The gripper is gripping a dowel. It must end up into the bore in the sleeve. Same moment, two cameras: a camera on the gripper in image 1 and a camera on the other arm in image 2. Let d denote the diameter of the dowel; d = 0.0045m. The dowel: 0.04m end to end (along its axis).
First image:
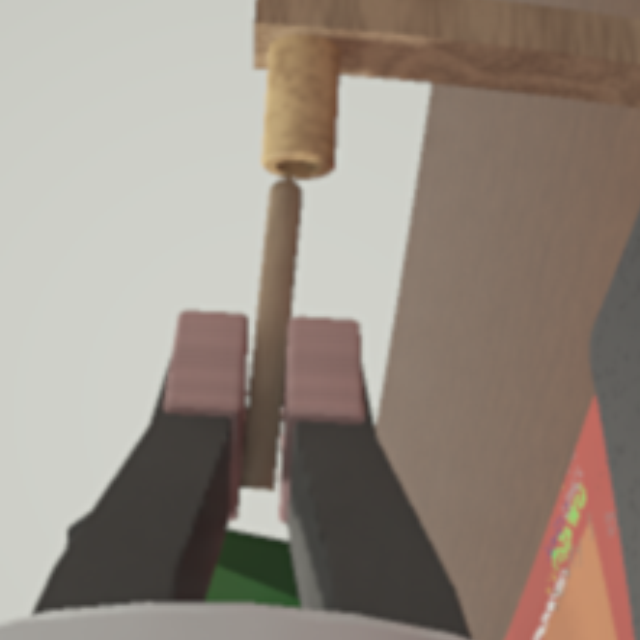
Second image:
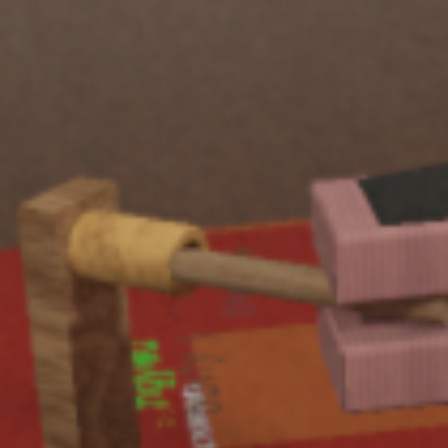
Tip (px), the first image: [287, 179]
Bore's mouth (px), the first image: [298, 168]
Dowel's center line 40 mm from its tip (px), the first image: [256, 489]
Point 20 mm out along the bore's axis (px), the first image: [289, 322]
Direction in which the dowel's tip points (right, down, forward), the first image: [0.10, -0.99, 0.11]
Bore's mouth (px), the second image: [190, 262]
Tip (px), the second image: [173, 263]
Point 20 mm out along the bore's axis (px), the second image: [322, 285]
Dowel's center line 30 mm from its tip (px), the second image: [374, 294]
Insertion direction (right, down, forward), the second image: [-0.80, -0.14, 0.58]
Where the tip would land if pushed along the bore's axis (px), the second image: [172, 263]
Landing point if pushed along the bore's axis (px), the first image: [287, 178]

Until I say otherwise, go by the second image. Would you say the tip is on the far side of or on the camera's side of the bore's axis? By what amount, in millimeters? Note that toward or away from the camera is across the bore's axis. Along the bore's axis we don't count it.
Camera's side, 4.1 mm

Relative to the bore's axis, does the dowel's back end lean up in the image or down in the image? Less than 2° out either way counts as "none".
none

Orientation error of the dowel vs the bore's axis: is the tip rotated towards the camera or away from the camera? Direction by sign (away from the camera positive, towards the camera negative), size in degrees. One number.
2.2
